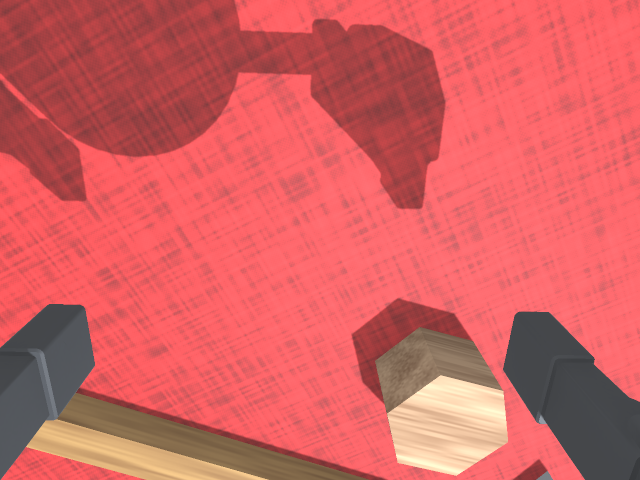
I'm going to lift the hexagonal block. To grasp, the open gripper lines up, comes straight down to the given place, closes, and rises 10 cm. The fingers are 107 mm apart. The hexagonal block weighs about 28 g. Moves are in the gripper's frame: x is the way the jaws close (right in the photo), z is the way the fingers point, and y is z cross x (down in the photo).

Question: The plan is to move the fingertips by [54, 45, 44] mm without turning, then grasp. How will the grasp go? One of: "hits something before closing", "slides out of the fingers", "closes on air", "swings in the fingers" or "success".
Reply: success

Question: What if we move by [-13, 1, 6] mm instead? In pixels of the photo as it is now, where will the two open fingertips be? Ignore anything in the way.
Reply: [52, 326] and [452, 331]

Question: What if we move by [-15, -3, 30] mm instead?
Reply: [85, 274] and [424, 280]

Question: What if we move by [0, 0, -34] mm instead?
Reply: [7, 439] and [581, 443]

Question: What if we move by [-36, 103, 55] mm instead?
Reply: [100, 463] and [339, 464]

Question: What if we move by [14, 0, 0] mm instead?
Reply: [146, 337] and [559, 342]

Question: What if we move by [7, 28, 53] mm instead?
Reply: [182, 322] and [455, 326]
